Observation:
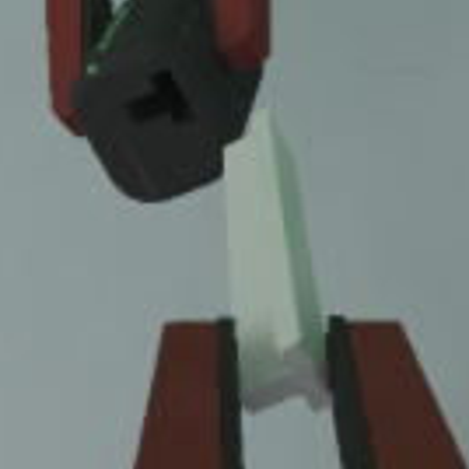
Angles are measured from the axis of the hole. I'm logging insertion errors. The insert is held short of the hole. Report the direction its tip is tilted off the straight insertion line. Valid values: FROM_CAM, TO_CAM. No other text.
FROM_CAM

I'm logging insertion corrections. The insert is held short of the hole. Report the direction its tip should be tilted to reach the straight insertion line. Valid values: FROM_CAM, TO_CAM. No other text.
TO_CAM

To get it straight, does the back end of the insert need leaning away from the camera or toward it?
Away from the camera

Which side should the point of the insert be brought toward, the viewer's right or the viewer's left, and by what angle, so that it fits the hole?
The viewer's right, 7.6°

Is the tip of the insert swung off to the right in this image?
No.

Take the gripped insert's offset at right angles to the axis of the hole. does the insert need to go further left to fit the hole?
yes

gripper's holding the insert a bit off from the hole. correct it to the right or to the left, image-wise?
to the left

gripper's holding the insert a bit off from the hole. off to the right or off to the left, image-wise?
to the right
